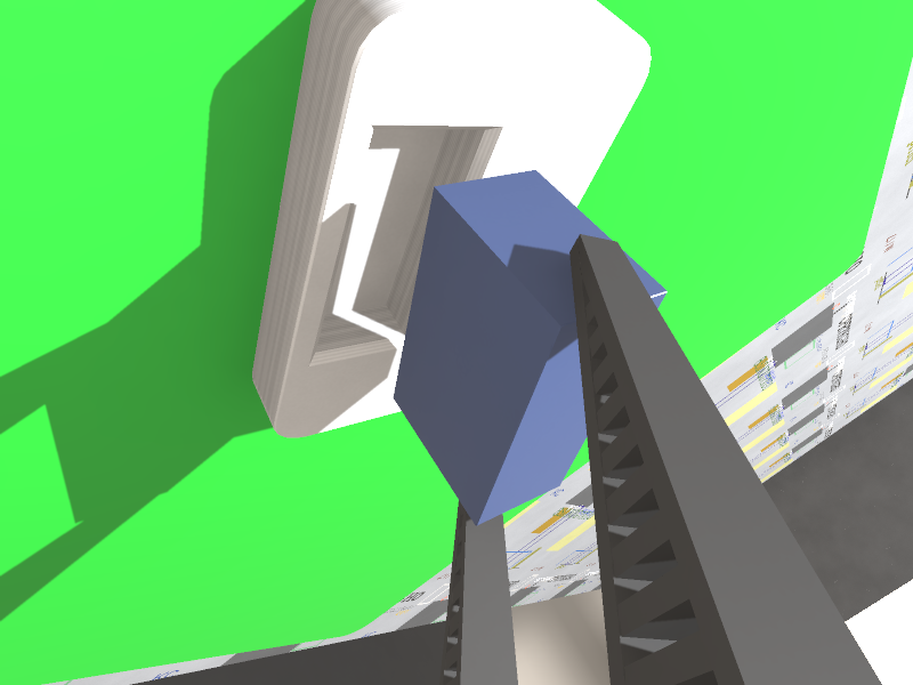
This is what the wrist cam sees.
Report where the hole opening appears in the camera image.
[396, 258]
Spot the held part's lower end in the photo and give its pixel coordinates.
[456, 295]
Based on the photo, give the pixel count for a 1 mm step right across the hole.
5.0
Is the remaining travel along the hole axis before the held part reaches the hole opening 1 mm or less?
no
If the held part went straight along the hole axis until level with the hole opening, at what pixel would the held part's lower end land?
[429, 257]
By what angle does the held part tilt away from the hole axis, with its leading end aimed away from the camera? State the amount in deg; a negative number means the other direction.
3
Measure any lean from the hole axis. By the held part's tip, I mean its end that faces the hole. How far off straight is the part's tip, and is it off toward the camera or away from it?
3°, away from the camera
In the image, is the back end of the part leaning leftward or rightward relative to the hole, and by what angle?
Rightward, 3°
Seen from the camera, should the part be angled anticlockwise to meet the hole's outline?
No
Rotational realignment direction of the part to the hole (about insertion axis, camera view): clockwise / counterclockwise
clockwise
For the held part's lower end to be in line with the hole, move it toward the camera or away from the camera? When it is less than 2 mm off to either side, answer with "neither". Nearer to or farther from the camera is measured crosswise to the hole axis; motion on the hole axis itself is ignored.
toward
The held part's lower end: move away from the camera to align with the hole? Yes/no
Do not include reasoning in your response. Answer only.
no
